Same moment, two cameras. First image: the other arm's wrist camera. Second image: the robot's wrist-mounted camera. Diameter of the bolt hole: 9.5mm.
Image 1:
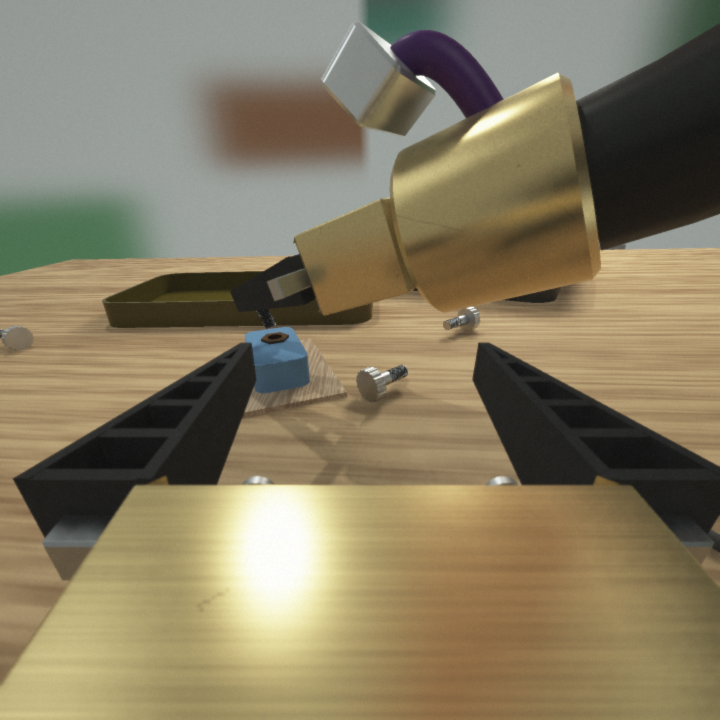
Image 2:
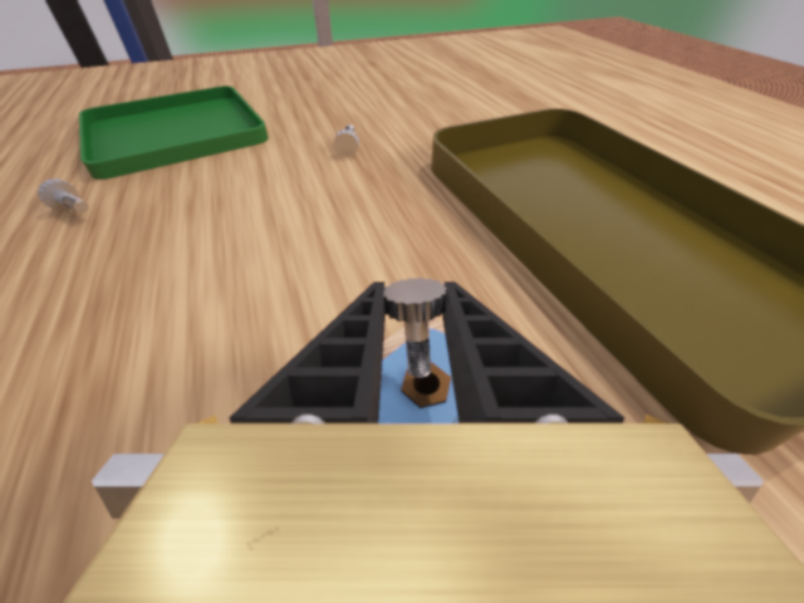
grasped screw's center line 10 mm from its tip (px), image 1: x=263, y=312
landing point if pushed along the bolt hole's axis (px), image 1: x=272, y=338
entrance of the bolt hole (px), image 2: x=426, y=382
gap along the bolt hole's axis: 8 mm
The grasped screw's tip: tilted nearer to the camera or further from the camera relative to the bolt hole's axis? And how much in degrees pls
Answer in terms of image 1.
nearer, 11°
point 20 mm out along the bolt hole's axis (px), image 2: x=429, y=347
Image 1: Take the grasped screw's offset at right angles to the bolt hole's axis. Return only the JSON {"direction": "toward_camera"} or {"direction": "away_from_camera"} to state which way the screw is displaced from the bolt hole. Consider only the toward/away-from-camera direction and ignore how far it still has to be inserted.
{"direction": "toward_camera"}
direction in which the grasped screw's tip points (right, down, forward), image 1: [0.39, 0.87, 0.30]
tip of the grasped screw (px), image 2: x=419, y=370
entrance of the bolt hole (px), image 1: x=274, y=336
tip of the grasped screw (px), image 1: x=271, y=326
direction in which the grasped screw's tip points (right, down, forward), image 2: [0.07, 0.90, 0.42]
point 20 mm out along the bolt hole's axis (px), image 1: x=271, y=307
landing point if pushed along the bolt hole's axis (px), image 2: x=418, y=383
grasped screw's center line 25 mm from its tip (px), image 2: x=415, y=301
